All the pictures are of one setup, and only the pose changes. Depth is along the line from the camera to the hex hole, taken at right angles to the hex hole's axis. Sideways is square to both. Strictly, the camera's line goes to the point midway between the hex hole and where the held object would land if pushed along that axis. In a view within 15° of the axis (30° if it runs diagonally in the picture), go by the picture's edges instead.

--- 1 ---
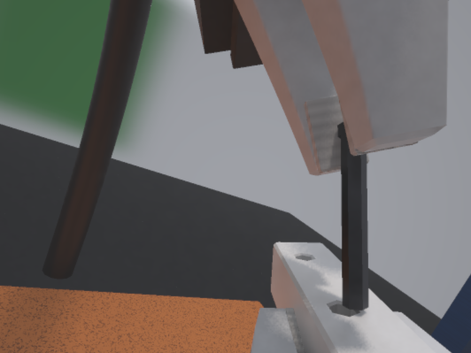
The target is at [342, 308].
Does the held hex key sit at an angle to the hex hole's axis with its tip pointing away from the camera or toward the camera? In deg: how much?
13° toward

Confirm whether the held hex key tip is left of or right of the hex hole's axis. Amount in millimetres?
2 mm right

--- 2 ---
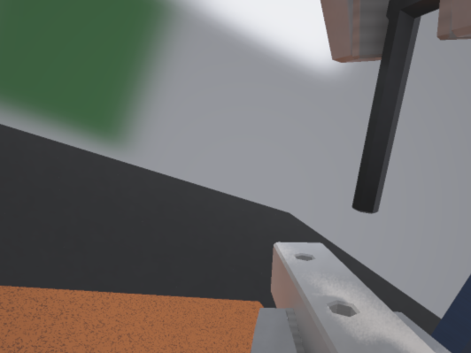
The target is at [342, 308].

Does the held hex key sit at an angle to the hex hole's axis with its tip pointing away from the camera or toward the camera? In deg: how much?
2° away

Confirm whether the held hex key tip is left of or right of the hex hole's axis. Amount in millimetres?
2 mm right

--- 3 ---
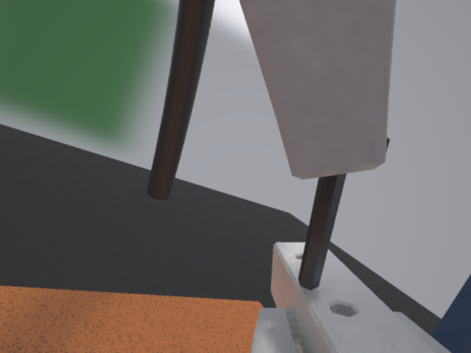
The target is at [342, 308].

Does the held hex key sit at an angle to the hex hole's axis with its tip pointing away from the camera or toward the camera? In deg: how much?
15° away

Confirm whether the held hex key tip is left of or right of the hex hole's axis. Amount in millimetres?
7 mm left
